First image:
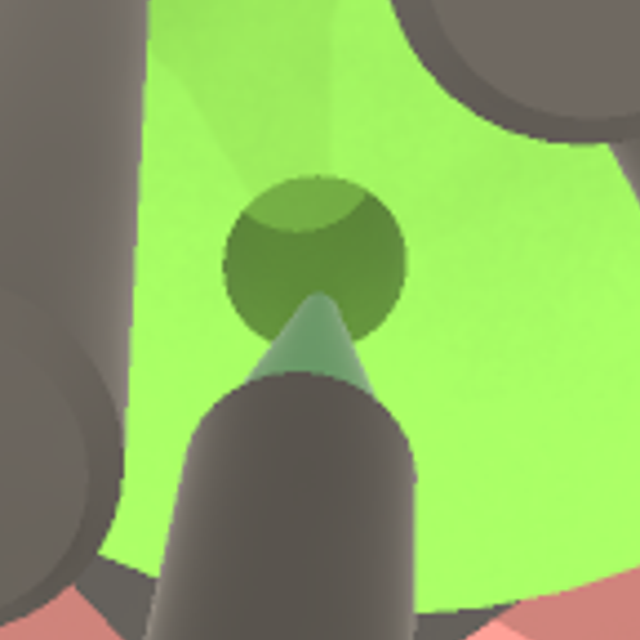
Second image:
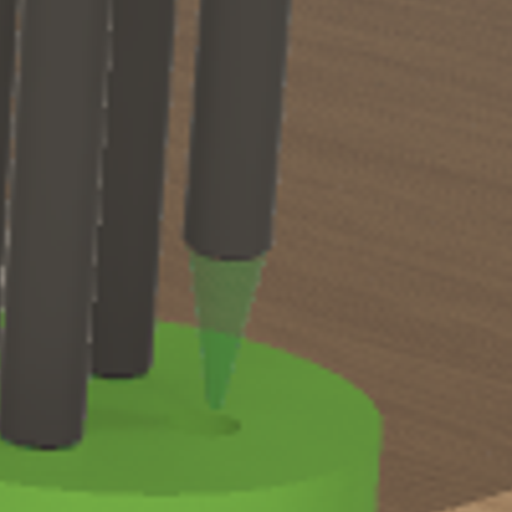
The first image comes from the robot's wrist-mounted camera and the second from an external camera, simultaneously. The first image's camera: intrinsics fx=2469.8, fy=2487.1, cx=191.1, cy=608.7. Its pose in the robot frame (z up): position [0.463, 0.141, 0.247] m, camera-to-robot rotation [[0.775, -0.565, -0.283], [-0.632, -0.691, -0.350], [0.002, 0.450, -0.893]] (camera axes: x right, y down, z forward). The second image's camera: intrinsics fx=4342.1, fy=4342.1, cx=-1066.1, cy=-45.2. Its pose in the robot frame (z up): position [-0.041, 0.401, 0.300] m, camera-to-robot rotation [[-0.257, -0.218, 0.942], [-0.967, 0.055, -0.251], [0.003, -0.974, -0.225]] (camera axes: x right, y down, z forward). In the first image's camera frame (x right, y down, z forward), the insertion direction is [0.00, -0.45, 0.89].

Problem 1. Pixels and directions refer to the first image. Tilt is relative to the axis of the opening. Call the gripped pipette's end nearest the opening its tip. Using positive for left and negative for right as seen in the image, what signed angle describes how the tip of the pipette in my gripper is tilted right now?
-5°

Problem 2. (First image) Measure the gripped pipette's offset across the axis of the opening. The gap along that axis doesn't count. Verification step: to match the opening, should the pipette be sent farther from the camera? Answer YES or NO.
NO

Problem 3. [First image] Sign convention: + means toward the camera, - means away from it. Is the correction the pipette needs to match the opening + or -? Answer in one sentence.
The correction is +.

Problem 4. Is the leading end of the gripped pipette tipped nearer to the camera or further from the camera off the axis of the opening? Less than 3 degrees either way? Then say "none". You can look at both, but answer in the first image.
none

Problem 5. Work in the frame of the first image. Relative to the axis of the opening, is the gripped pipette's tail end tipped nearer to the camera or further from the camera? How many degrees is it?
0 degrees

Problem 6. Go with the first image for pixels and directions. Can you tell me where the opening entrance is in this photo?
(314, 265)

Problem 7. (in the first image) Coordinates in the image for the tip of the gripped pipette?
(319, 309)

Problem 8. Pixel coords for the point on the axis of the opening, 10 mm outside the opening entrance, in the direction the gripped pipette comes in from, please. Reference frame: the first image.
(323, 327)

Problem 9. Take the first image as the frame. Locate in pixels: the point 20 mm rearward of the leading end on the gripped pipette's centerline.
(302, 454)

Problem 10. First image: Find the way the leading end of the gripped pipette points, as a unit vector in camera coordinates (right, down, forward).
[0.09, -0.46, 0.88]

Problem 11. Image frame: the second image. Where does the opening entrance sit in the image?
(200, 423)

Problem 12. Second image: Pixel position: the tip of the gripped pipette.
(214, 405)

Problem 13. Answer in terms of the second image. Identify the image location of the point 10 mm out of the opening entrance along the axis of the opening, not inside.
(205, 350)

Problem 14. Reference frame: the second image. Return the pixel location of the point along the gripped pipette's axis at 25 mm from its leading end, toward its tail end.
(228, 227)

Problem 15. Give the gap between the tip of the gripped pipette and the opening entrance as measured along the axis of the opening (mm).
3

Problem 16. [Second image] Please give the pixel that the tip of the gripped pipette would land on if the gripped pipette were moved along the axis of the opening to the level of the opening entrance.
(213, 424)

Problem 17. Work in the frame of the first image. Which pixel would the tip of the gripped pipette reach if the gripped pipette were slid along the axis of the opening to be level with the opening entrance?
(316, 293)

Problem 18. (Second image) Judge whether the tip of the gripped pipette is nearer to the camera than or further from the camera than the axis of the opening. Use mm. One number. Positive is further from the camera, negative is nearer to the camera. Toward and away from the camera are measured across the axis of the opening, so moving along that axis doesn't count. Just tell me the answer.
0
